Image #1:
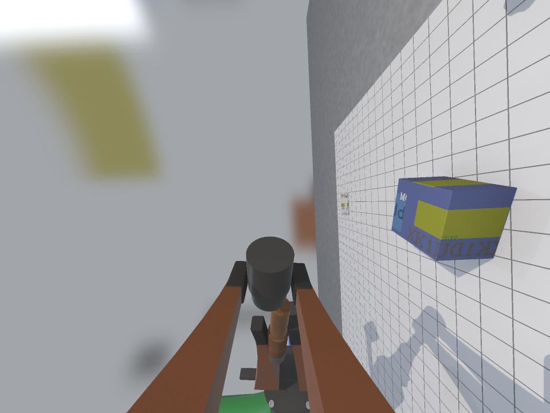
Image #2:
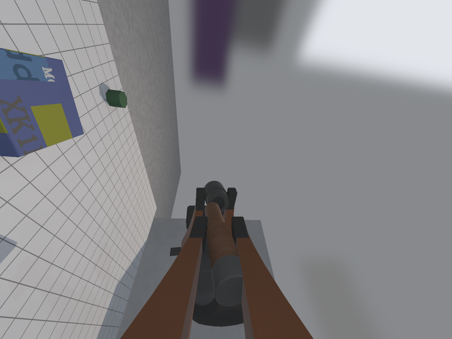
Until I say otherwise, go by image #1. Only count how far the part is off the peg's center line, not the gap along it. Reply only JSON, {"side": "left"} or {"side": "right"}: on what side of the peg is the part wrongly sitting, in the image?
{"side": "left"}

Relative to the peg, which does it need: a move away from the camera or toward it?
away
